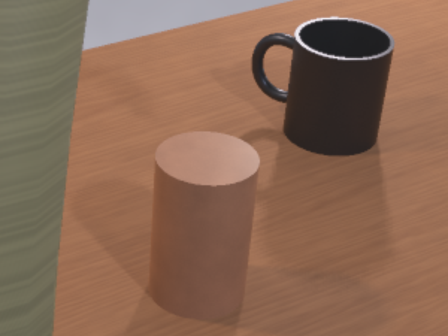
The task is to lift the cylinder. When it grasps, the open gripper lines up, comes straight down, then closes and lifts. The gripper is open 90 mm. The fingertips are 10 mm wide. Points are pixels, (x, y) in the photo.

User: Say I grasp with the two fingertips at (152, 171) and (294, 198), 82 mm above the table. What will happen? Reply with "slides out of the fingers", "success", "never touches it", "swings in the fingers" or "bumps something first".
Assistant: success
